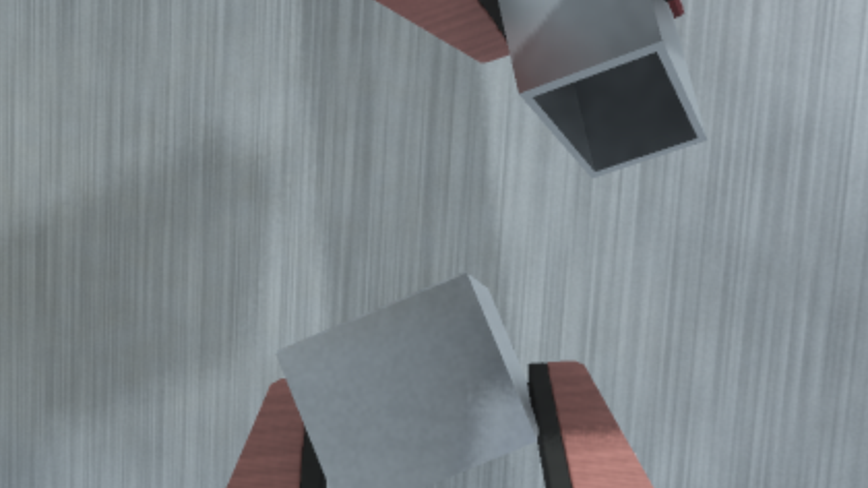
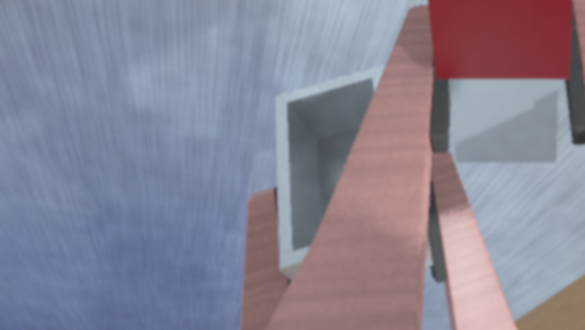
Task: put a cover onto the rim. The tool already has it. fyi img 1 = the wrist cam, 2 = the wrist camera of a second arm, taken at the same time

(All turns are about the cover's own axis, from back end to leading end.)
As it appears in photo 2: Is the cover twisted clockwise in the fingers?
Yes
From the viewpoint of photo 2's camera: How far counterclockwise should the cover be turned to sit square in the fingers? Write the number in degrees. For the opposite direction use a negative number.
8
